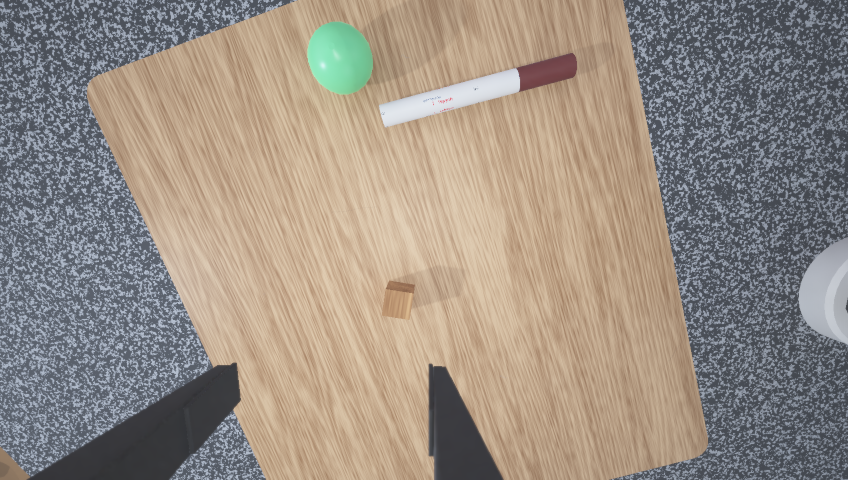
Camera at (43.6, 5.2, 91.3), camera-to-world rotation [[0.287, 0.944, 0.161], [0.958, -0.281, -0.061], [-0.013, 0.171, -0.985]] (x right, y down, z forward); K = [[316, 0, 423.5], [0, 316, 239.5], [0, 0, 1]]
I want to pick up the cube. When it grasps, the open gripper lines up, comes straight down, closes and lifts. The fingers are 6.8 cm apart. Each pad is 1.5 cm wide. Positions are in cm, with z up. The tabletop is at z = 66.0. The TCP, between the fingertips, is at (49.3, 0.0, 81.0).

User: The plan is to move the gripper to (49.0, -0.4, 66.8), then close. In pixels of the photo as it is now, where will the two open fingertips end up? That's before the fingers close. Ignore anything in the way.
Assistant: (337, 270) and (422, 270)

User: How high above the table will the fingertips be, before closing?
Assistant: 0.8 cm

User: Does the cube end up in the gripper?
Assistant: No.
